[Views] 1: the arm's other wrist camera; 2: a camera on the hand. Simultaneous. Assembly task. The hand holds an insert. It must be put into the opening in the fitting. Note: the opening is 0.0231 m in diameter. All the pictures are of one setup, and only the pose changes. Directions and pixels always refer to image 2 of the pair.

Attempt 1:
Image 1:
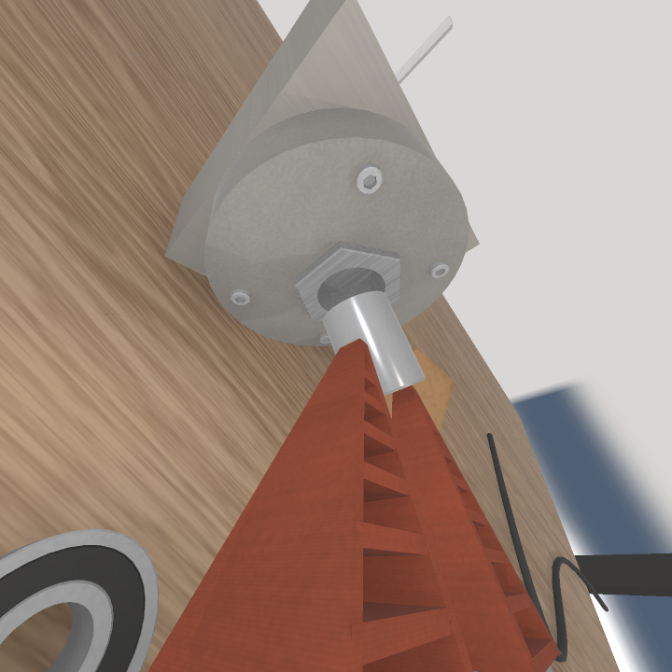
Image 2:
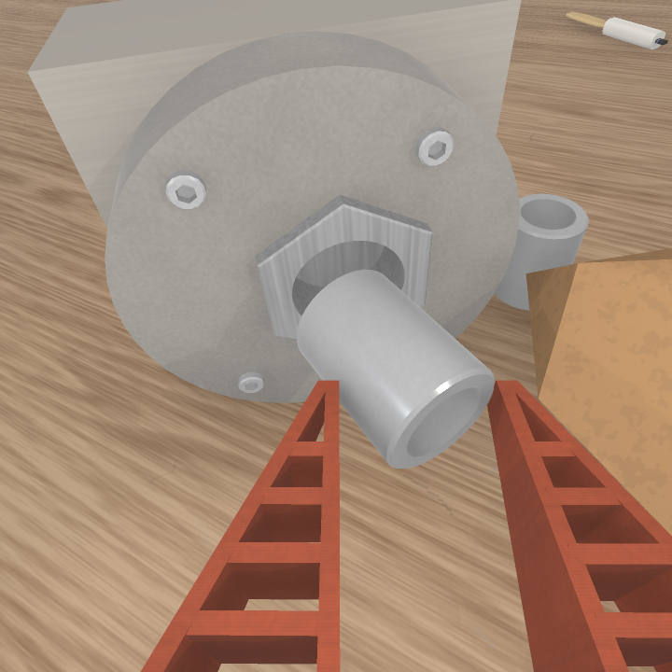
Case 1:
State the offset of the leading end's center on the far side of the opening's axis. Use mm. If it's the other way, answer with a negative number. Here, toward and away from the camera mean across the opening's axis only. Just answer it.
-2

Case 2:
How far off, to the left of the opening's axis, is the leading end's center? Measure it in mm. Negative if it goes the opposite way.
2

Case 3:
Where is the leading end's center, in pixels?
(346, 318)

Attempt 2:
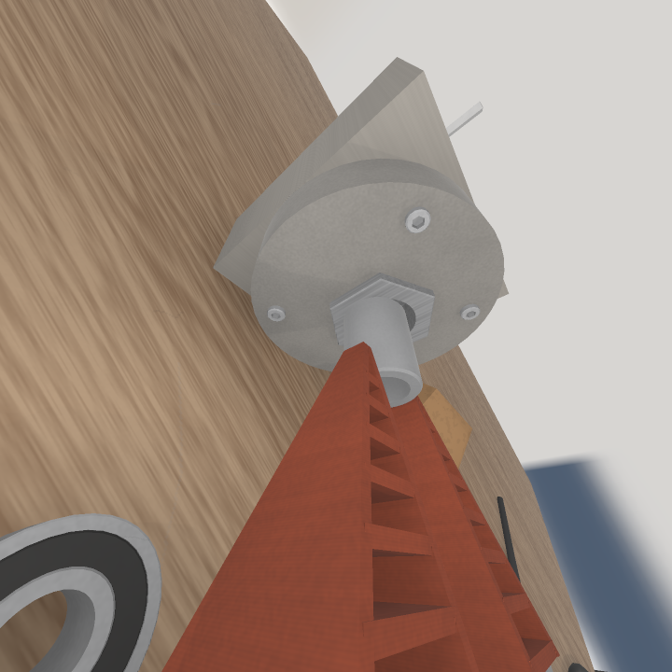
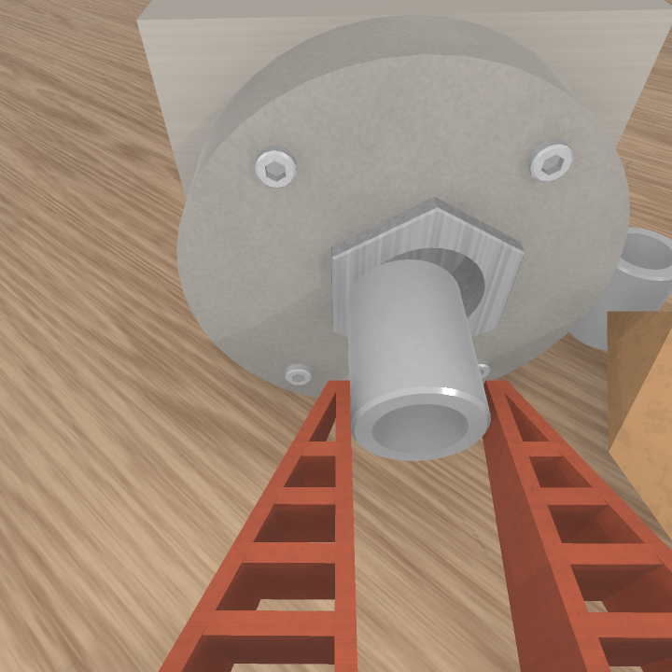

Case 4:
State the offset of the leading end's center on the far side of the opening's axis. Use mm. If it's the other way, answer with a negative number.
0

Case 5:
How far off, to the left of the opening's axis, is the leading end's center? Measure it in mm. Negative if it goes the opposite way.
4

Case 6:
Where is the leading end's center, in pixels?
(403, 302)

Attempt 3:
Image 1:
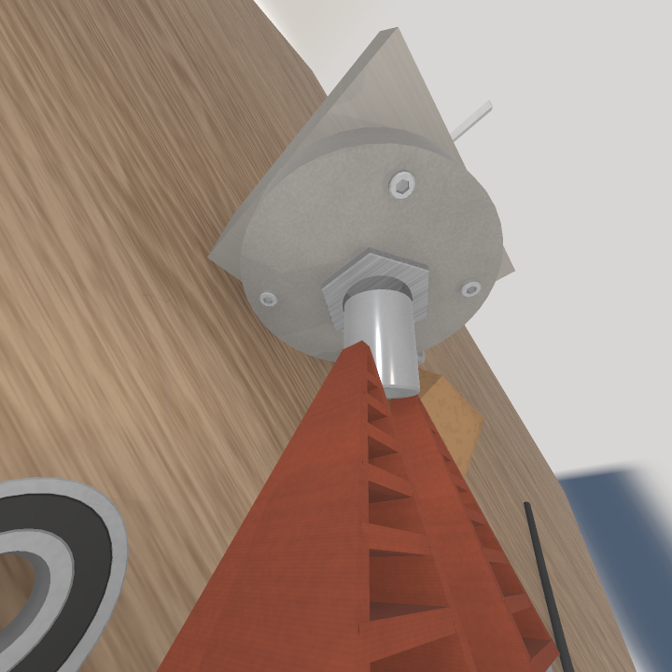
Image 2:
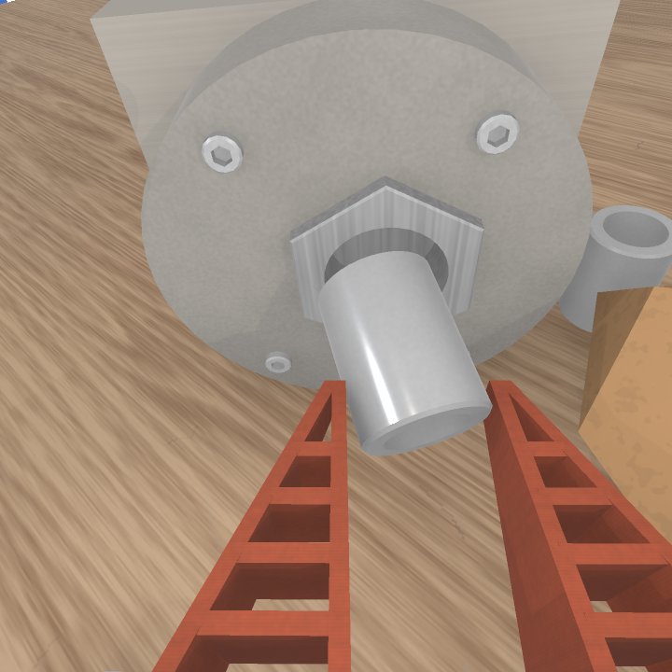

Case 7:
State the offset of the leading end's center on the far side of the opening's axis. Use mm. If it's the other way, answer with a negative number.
-2

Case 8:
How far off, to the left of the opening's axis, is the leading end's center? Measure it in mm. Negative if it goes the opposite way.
2

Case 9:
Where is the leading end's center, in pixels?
(374, 289)

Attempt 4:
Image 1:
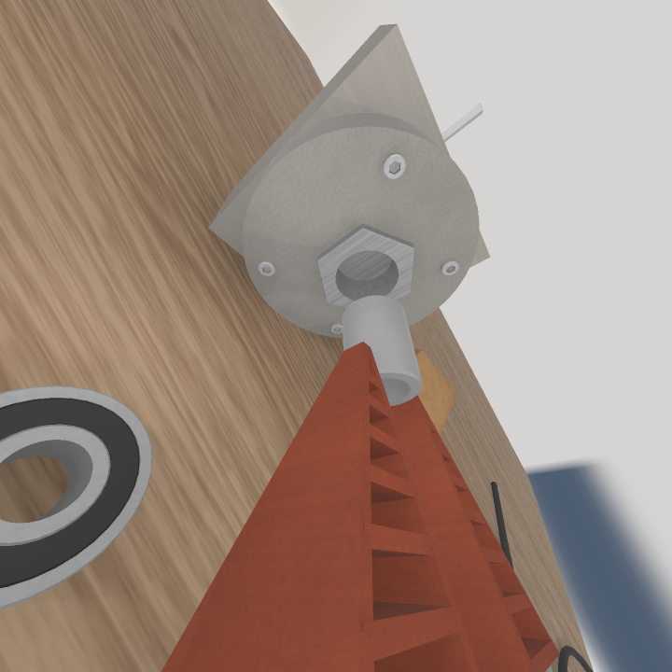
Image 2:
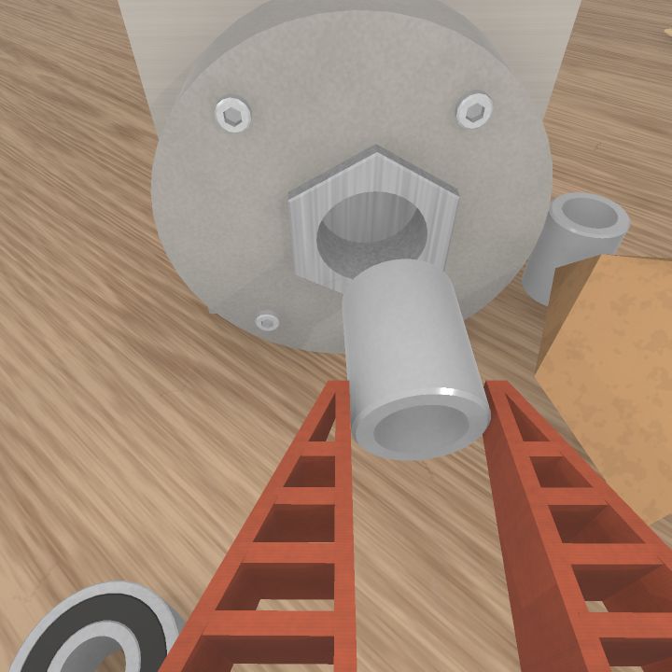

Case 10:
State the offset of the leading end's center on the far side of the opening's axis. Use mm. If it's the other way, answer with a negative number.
2

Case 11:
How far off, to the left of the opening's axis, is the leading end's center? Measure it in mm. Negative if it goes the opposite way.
-3

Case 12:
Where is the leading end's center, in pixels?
(397, 302)

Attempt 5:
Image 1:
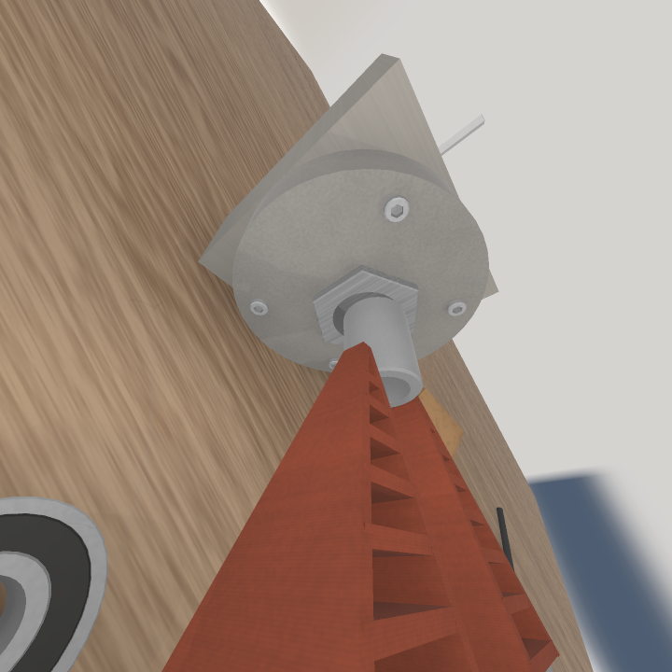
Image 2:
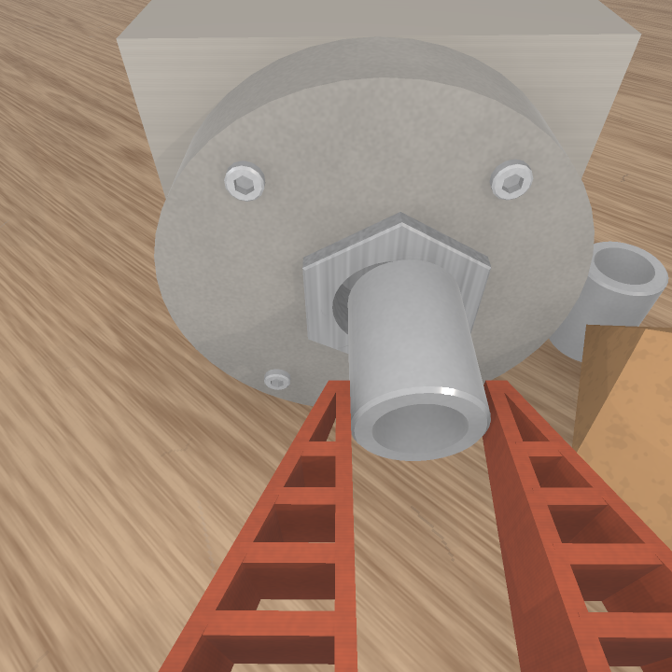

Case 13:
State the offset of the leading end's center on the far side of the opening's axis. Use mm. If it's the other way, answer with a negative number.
-2

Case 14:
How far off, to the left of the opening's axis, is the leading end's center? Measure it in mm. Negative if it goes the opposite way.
-2

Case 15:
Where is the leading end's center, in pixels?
(403, 303)
